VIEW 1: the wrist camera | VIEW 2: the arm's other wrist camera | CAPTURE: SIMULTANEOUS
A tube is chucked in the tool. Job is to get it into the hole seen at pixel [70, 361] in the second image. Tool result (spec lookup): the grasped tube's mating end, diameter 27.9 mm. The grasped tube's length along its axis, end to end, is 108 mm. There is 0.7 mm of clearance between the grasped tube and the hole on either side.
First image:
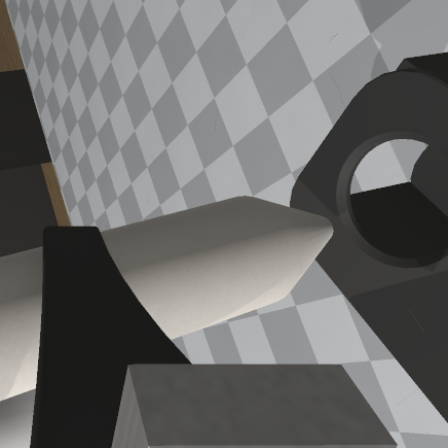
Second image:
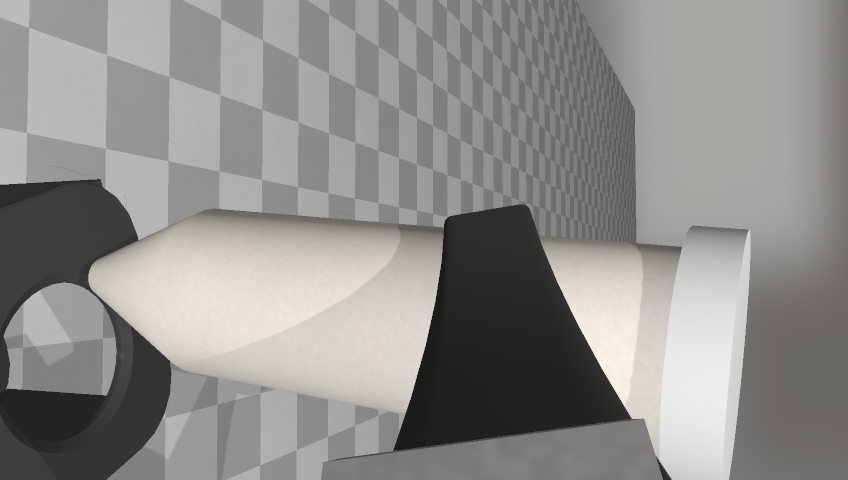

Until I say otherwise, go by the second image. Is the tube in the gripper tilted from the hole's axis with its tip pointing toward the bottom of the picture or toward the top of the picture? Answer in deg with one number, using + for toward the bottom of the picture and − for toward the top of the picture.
-6

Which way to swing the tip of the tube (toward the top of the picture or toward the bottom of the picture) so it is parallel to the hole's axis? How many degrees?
down, 6°

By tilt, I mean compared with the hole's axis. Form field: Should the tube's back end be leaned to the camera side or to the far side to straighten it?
The back end should be leaned 3° to the far side.

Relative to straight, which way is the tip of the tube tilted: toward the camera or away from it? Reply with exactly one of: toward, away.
away

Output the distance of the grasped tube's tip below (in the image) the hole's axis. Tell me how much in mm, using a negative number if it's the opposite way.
-15.8
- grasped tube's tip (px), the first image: (320, 228)
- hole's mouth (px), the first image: (395, 200)
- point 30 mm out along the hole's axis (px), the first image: (292, 223)
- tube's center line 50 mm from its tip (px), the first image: (170, 274)
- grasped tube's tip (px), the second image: (103, 275)
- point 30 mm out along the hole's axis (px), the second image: (204, 367)
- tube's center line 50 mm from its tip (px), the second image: (337, 308)
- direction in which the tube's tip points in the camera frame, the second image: [-0.90, -0.08, 0.42]
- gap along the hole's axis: 7.9 mm
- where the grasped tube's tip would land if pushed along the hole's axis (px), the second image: (70, 275)
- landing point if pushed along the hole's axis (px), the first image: (344, 223)

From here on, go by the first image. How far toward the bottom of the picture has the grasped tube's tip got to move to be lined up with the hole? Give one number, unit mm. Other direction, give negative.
-2.7
